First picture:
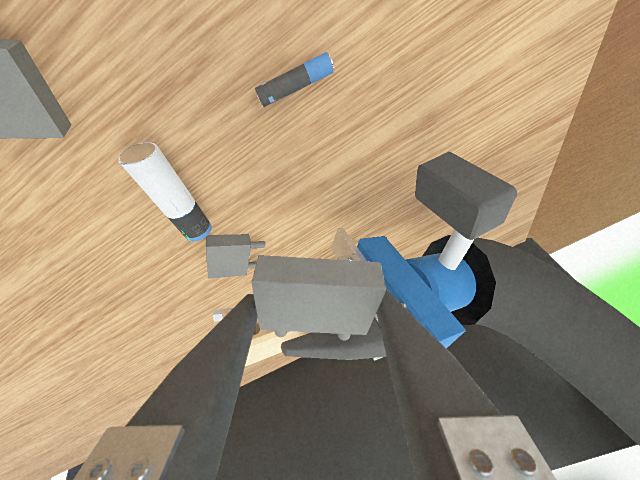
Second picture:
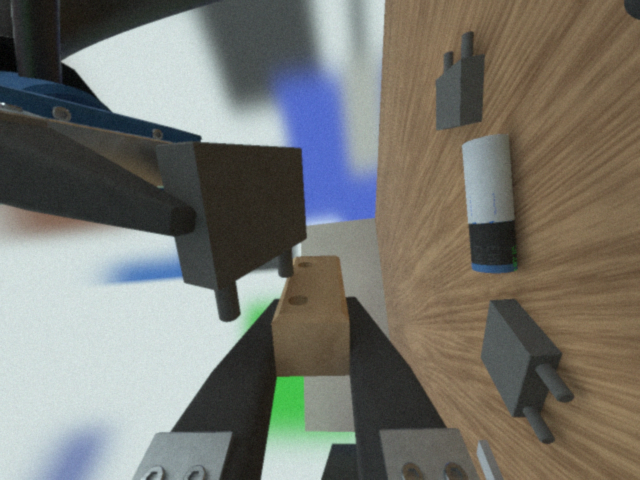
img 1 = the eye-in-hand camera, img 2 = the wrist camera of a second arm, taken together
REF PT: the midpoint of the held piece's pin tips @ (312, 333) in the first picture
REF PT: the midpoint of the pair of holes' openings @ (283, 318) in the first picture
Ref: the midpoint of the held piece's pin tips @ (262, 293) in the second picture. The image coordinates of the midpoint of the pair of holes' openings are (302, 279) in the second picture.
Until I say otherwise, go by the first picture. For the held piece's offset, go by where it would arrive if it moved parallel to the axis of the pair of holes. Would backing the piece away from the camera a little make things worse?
No
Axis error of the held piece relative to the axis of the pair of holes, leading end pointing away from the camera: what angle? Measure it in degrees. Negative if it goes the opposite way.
0
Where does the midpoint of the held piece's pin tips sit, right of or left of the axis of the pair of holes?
right
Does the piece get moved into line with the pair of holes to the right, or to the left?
left
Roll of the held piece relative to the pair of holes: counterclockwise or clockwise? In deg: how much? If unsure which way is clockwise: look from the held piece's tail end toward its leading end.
24° clockwise
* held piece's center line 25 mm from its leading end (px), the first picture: (315, 307)
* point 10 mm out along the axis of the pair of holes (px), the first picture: (283, 307)
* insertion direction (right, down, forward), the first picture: [-0.07, 0.73, 0.68]
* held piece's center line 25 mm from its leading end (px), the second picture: (254, 226)
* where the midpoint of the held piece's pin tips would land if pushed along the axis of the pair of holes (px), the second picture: (262, 294)
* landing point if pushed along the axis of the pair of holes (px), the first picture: (312, 333)
